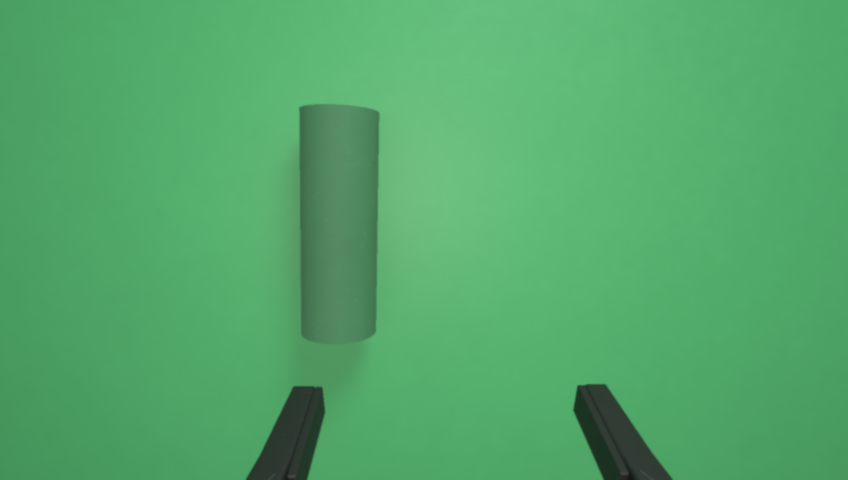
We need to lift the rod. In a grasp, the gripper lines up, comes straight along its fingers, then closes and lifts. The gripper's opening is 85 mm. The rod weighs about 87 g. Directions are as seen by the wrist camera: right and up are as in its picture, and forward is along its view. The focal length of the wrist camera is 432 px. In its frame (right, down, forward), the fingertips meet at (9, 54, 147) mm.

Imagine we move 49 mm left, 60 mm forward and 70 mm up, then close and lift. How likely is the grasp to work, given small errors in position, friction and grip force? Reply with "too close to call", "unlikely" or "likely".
likely
